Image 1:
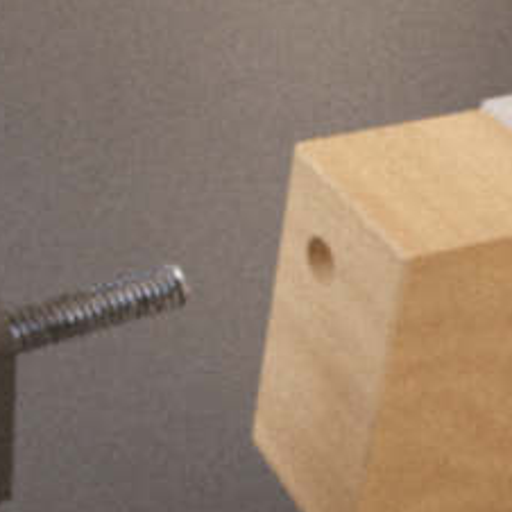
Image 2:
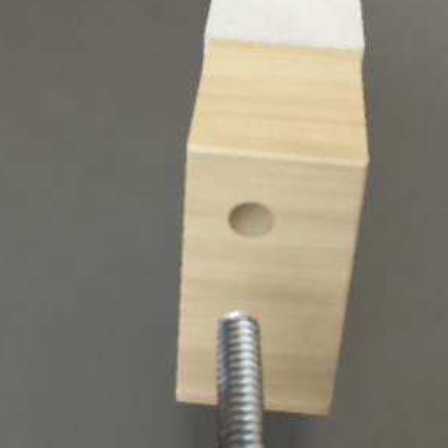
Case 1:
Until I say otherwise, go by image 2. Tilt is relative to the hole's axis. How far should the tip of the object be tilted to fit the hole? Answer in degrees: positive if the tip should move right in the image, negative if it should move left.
+5°
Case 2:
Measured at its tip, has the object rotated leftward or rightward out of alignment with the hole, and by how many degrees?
Leftward, 5°
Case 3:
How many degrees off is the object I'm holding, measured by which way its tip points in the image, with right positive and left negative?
-5°
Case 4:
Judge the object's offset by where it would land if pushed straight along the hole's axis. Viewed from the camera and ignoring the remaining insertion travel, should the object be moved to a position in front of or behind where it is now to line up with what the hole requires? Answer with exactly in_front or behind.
behind
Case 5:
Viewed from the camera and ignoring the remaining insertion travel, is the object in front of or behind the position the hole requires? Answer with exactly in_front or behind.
in_front
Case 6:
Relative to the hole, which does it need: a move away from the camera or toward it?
away
